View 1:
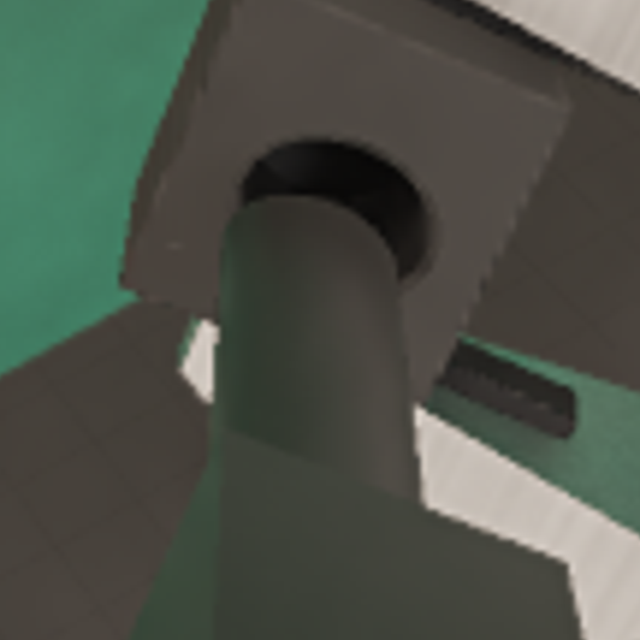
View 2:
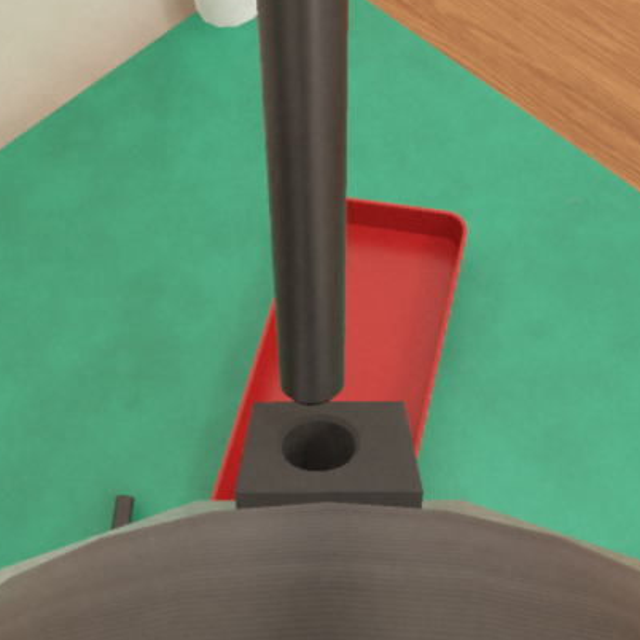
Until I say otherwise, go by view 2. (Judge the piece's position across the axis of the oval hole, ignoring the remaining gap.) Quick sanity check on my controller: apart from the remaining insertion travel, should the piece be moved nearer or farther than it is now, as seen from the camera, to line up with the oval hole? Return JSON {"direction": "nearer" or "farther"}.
{"direction": "nearer"}
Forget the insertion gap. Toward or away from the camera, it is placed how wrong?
Too far away from the camera
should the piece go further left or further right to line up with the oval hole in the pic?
further right
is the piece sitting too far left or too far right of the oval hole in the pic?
too far left
